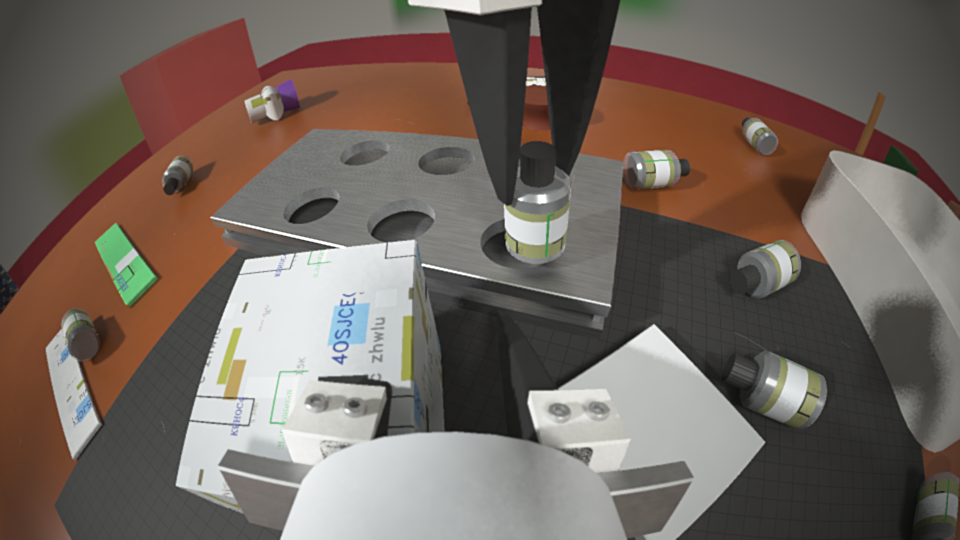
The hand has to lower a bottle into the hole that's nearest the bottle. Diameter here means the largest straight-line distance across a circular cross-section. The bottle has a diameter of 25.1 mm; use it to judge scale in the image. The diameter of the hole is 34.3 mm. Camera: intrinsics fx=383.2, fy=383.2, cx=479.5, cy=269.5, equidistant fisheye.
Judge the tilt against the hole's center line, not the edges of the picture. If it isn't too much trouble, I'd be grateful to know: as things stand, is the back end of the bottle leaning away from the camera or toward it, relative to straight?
Toward

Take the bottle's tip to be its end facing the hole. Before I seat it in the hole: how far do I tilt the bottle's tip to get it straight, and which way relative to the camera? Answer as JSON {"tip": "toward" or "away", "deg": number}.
{"tip": "toward", "deg": 2}

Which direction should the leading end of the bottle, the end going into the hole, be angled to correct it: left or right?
left

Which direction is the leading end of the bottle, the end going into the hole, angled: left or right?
right

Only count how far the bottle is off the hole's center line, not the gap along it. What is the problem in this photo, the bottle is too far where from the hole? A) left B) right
B

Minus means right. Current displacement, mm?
-7.5 mm

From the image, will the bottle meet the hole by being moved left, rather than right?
Yes

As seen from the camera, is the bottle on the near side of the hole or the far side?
near

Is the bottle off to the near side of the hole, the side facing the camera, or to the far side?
near

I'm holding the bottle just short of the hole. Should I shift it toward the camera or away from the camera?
I should shift it away from the camera.
